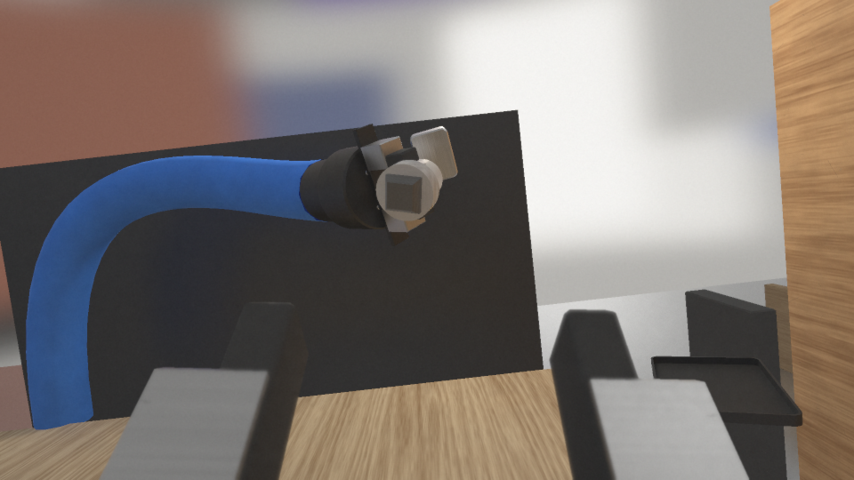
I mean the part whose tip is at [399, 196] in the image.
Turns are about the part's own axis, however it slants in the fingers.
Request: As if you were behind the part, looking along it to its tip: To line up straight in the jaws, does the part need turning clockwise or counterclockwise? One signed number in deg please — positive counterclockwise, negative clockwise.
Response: -18.5

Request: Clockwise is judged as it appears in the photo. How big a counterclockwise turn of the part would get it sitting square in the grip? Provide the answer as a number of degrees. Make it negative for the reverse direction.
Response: 18.5

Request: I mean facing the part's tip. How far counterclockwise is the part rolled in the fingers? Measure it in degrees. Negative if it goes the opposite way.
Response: -18.5

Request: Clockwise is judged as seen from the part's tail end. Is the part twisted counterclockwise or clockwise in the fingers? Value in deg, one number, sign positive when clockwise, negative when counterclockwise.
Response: -18.5
